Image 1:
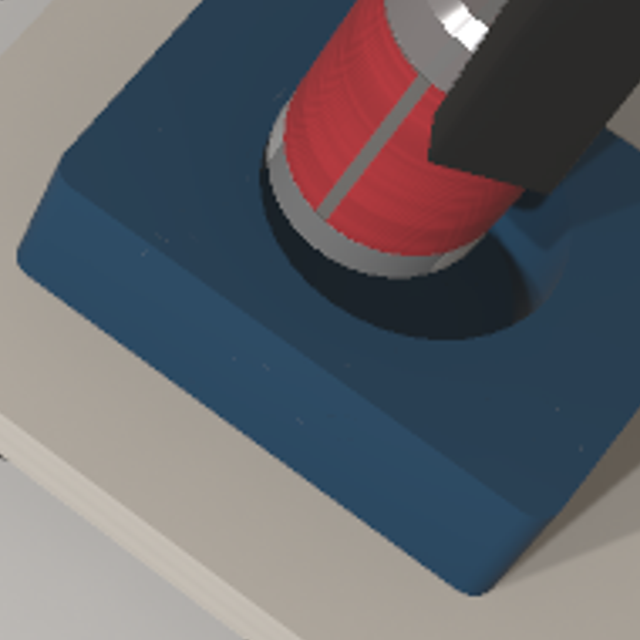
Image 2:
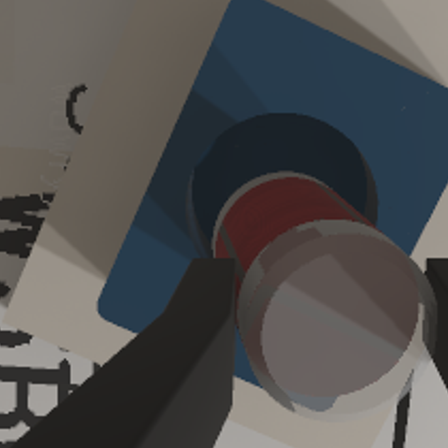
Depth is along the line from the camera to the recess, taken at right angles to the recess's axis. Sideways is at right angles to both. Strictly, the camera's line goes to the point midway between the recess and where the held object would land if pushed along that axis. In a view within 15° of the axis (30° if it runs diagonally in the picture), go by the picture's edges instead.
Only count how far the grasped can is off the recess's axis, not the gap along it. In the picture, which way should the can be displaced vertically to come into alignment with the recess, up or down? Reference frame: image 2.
Up

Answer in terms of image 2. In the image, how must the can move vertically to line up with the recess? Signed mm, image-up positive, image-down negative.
+5 mm

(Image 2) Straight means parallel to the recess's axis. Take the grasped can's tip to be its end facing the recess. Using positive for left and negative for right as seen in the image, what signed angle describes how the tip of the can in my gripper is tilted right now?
7.0°

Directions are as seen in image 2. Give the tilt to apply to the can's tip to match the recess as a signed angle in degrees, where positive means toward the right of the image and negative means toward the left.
+7.0°
